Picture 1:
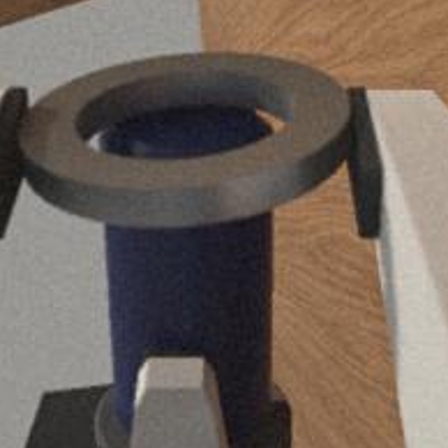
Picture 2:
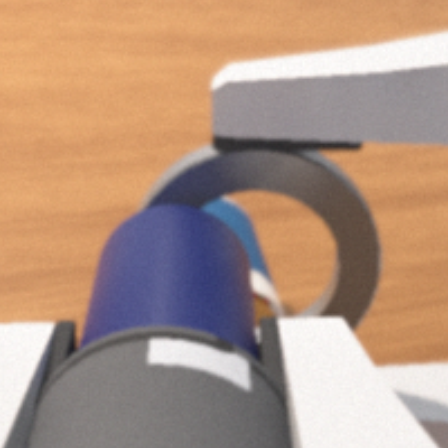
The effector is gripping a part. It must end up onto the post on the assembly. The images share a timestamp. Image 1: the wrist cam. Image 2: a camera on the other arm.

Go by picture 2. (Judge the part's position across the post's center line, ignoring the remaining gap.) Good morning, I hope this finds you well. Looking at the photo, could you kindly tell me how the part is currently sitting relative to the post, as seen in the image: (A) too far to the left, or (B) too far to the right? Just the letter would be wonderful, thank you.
B
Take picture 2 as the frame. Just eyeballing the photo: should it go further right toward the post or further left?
It should go further left.
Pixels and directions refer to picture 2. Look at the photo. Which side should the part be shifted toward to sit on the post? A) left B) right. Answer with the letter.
A
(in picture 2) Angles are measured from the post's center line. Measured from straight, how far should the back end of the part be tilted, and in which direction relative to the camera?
4°, away from the camera
